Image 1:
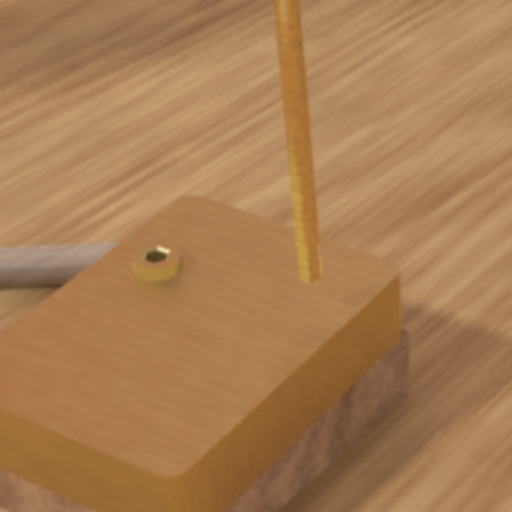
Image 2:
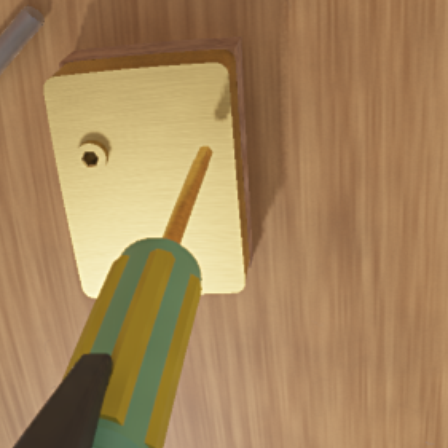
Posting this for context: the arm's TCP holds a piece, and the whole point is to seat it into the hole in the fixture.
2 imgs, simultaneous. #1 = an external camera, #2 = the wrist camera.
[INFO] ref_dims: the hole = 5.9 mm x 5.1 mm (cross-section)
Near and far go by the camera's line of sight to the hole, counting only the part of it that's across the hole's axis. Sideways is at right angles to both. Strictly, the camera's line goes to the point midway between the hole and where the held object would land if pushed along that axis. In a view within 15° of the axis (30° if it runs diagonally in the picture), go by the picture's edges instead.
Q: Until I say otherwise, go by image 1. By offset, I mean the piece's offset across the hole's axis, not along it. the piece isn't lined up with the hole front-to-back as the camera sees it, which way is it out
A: forward, toward the camera
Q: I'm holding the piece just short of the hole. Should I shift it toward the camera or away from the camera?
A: I should shift it away from the camera.
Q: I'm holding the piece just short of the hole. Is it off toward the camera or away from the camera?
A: It's off toward the camera.
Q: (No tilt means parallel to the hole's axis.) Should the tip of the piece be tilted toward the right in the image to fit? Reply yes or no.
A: no
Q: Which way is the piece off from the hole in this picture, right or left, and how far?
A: Right, 36 mm
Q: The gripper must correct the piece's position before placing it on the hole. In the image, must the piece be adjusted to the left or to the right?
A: To the left
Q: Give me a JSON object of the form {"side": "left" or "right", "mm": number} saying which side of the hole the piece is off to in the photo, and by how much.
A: {"side": "right", "mm": 36}
